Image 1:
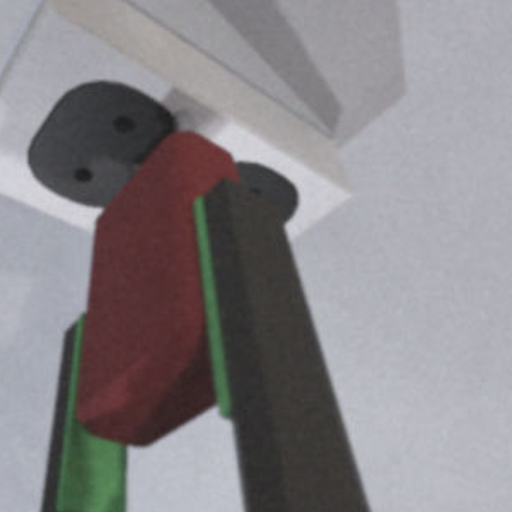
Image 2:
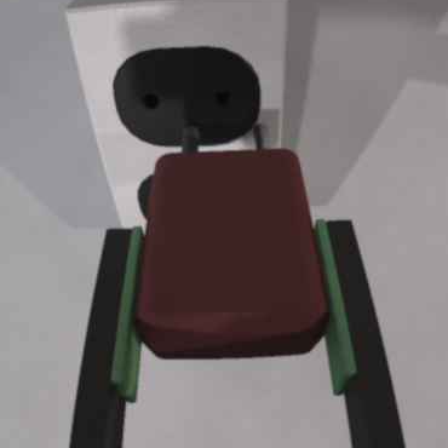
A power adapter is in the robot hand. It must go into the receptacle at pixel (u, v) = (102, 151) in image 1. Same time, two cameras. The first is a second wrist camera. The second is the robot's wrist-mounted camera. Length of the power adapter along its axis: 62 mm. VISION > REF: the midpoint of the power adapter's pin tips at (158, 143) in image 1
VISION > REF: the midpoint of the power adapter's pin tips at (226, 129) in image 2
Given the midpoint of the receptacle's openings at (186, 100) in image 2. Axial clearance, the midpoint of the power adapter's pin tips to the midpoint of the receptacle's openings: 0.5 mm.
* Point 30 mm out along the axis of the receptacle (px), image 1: (90, 248)
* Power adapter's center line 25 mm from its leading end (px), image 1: (162, 219)
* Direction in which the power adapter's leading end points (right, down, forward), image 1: [-0.02, -0.65, 0.76]
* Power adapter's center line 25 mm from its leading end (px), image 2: (228, 196)
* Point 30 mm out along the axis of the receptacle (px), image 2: (174, 180)
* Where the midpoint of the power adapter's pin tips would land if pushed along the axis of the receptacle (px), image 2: (226, 128)
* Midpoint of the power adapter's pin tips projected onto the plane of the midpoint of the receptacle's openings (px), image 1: (158, 142)
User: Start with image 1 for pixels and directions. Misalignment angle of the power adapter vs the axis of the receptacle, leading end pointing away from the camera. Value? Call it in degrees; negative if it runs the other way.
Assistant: +1
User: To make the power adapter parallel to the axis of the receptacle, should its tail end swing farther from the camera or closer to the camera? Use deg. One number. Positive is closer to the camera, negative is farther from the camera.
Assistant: -1
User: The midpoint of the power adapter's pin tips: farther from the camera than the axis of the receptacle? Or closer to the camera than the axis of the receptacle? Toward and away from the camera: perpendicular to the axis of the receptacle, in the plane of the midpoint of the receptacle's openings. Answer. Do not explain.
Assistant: Closer
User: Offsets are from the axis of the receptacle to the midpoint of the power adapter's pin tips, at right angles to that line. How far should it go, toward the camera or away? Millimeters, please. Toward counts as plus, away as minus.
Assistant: -3.8 mm
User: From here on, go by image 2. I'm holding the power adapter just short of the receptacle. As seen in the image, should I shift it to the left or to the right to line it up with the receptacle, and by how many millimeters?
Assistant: To the left, 11.2 mm
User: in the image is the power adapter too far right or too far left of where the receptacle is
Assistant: too far right
